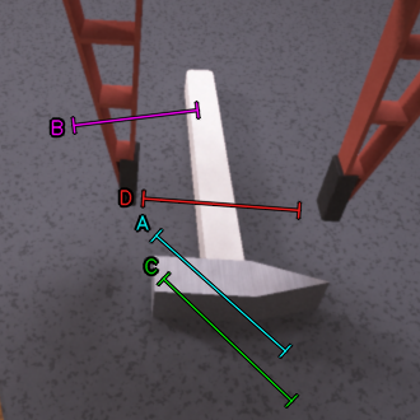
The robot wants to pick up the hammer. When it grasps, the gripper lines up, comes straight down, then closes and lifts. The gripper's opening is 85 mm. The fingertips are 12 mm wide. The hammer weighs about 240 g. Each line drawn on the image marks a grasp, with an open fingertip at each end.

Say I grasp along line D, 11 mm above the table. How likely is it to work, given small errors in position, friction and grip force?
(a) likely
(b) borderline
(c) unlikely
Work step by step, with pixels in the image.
Open fingertips: [143, 198] and [299, 210]
Way in: clear.
The fingers overlap it by 4 mm from their tips.
Width at the pads: 17 mm
Once gripped, the pads press on it head-on.
Weight: about 240 g
Center of mass: [218, 268], 44 mm horizontally from the middle of where it's gripped
The pads can hold that.
Answer: a
